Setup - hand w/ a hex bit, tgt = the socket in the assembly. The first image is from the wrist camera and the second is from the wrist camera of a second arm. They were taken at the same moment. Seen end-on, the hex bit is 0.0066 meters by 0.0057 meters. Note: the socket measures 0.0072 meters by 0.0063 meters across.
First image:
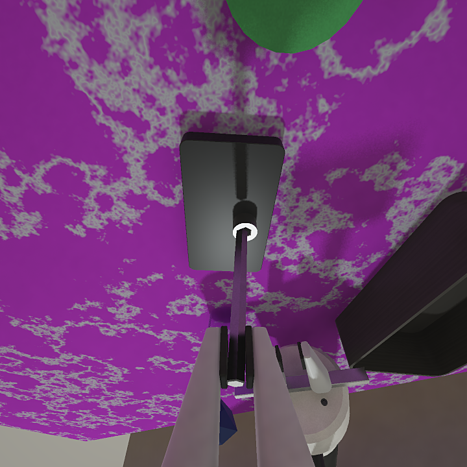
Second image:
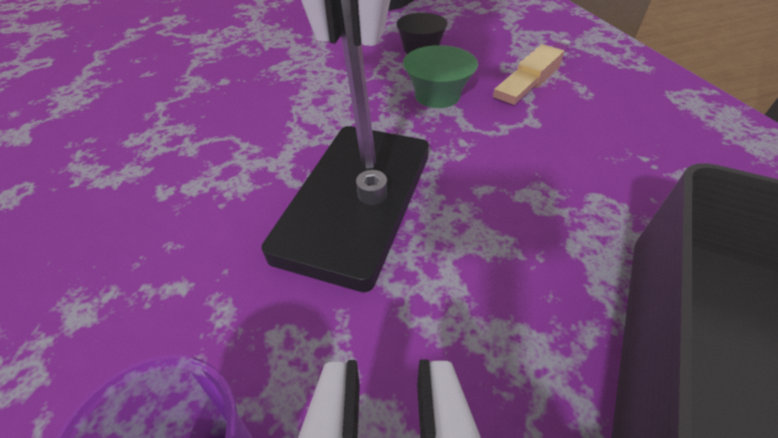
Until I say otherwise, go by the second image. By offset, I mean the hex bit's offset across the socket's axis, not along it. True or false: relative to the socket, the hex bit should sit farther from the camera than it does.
False
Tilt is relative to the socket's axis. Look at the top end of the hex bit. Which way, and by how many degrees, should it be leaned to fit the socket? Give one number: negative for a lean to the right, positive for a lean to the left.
-3°
